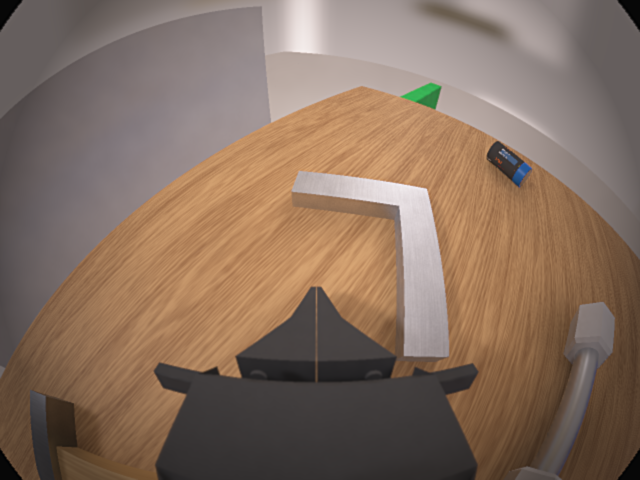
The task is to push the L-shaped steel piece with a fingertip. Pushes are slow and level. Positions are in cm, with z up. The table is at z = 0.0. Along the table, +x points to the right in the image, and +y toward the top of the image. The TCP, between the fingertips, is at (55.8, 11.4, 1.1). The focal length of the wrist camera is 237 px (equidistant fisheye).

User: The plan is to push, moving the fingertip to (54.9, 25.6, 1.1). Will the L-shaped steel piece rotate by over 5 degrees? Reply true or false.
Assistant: true

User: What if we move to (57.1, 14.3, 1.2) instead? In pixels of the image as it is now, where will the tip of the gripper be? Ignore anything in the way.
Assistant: (337, 249)
